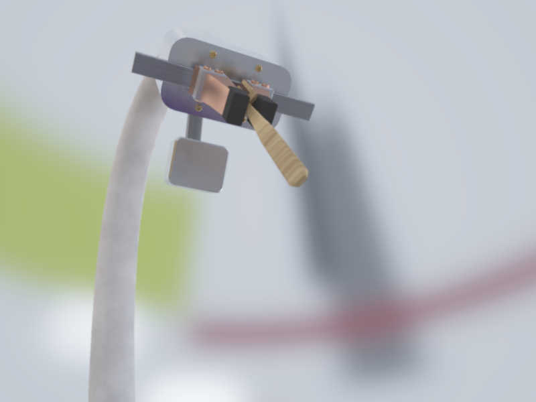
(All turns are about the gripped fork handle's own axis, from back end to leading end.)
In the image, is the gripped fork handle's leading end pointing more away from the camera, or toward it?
toward
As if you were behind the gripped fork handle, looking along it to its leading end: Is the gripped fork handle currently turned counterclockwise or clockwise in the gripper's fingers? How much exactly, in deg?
counterclockwise, 26°
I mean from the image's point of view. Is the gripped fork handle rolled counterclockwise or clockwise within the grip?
clockwise
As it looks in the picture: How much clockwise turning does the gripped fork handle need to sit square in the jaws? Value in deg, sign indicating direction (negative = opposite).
-26
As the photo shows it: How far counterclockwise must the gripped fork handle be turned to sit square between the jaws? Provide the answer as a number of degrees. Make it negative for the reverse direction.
26
